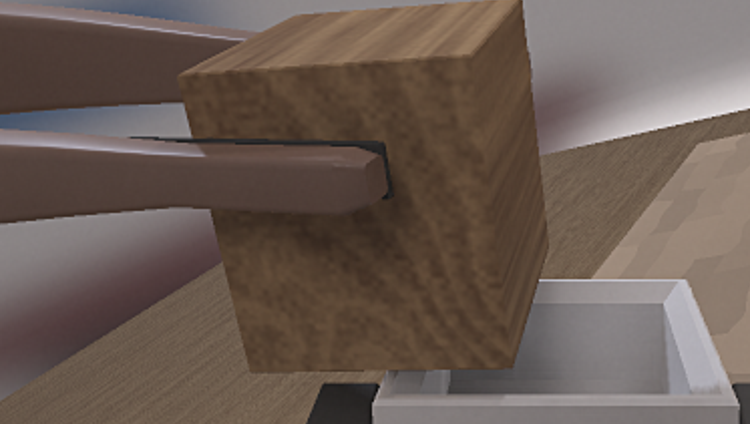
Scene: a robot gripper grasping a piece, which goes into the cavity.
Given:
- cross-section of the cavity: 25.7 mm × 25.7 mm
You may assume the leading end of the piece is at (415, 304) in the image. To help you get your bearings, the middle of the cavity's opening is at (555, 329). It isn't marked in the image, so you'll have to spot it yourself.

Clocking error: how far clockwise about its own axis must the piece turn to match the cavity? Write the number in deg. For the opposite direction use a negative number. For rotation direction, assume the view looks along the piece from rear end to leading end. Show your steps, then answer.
Across its leading end, its midline runs from (301, 307) to (533, 301)
Matched to the cavity, that would run from (296, 315) to (534, 293)
So it's rolled about 7° clockwise
Answer: -7
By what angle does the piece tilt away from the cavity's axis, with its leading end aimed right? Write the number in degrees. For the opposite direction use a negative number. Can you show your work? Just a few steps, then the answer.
Leading end at (415, 304)
20 mm back along its center line: (384, 121)
If it were straight, that would be at (408, 114)
The difference has a component of 22.2 px left
At about 10.33 px/mm, that's 22.2 / 10.33 = 2.1 mm
Its rear end leans asin(2.1 / 20) = 6° that way, so its leading end points right
Answer: 6
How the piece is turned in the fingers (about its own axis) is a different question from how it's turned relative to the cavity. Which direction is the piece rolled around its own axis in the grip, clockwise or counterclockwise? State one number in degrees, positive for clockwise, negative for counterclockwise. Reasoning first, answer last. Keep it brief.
Across its leading end, its midline runs from (301, 307) to (533, 301)
Square in the fingers, that would run from (312, 295) to (527, 314)
So it's rolled about 12° counterclockwise
Answer: -12
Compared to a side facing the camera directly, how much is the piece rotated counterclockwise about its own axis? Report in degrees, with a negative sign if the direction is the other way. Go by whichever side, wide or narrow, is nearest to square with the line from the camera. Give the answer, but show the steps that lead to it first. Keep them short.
Across its leading end, its midline runs from (301, 307) to (533, 301)
Square to the camera, that would run from (292, 328) to (532, 282)
So it's rolled about 20° clockwise
Answer: -20
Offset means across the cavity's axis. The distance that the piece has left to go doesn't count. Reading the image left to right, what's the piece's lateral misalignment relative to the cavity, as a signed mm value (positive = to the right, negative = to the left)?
-14.6 mm
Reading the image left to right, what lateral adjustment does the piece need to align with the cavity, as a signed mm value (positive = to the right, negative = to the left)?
+14.6 mm
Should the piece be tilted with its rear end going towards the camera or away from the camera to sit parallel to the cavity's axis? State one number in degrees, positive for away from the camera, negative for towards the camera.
7
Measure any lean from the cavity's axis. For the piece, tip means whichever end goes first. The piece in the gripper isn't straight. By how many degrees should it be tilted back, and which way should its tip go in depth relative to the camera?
7°, tip toward the camera
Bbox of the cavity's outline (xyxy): [414, 287, 696, 384]
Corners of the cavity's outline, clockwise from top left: (447, 287), (663, 287), (696, 384), (414, 384)
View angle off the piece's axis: 63 deg
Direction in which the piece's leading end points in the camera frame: [0.10, 0.94, 0.34]
